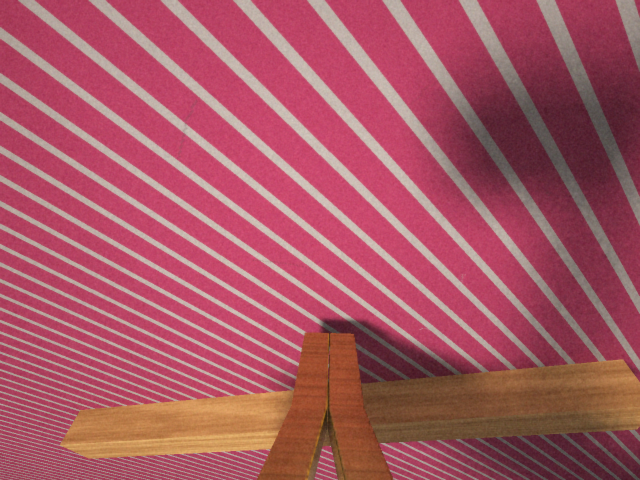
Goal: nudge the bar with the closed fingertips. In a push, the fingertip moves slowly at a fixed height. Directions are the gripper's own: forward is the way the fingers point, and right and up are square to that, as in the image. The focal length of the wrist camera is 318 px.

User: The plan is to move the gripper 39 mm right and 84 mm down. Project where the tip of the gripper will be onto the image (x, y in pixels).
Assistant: (400, 438)

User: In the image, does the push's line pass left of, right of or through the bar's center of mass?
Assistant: Right of it

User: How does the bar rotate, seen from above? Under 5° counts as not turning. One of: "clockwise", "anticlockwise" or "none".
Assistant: clockwise

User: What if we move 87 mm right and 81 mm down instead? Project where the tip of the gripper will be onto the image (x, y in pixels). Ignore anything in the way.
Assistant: (495, 439)
